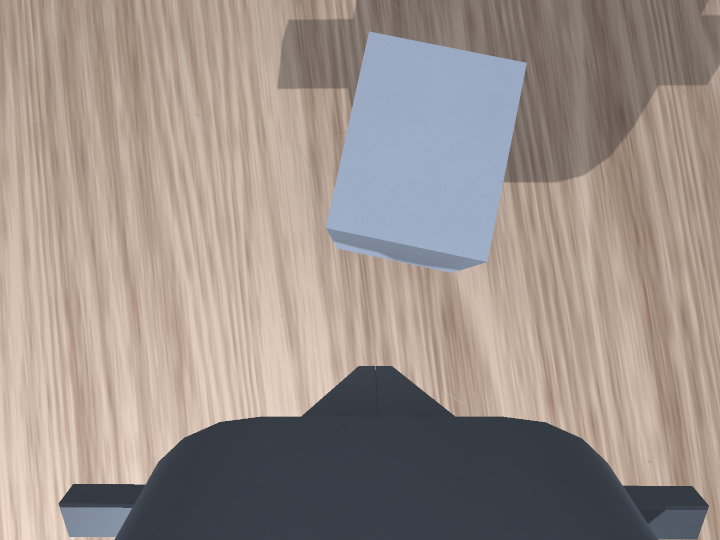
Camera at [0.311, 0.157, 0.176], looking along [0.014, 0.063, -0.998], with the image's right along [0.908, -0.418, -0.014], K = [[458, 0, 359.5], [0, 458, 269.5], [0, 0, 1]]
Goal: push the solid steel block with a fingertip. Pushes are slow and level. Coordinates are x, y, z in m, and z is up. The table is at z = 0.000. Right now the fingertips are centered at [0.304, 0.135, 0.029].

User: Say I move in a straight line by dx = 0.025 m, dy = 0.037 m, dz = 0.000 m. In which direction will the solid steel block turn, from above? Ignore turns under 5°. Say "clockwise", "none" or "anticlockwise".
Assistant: none

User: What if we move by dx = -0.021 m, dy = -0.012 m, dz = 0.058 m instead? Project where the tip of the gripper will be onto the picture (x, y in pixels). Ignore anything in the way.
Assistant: [307, 528]

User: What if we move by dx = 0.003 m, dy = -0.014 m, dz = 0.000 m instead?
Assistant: [402, 409]

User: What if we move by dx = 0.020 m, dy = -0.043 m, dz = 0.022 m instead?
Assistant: [513, 503]

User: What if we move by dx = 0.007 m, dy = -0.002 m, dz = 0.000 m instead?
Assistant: [398, 369]
